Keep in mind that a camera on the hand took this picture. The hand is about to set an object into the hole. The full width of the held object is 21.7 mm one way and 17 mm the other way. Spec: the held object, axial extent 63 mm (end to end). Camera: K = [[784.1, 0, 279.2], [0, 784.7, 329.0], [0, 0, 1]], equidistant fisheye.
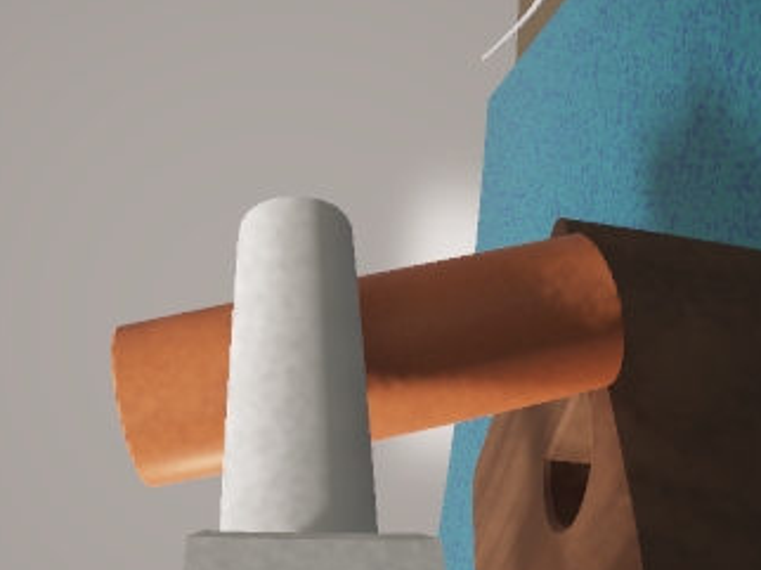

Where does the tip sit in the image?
(590, 309)

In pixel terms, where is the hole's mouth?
(566, 456)

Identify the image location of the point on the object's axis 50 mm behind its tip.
(232, 386)

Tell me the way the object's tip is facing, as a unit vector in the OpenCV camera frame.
[0.98, -0.20, 0.02]

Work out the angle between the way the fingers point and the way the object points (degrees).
80°

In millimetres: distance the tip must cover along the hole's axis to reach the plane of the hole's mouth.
3.5 mm

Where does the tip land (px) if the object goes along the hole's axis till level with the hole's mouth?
(613, 312)

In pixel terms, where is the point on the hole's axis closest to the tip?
(545, 454)

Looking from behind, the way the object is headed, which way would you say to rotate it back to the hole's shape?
Counterclockwise.

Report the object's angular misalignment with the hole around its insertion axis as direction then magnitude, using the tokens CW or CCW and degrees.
CW 4

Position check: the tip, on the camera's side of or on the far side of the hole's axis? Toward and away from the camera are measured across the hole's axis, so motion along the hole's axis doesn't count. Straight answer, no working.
Camera's side

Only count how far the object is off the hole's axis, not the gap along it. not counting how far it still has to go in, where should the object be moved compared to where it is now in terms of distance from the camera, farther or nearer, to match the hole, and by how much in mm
farther, 14.5 mm

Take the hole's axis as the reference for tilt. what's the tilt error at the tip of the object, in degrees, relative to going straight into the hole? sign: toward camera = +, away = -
-4°

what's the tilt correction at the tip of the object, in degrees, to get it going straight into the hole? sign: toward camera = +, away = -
+4°

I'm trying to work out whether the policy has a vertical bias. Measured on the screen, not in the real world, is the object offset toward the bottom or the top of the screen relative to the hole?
Top

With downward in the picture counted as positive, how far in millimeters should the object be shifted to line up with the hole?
+21.8 mm

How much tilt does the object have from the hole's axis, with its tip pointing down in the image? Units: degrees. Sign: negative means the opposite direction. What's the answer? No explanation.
-18

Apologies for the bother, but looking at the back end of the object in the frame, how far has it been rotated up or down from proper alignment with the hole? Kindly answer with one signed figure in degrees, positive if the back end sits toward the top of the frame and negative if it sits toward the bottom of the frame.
-18°
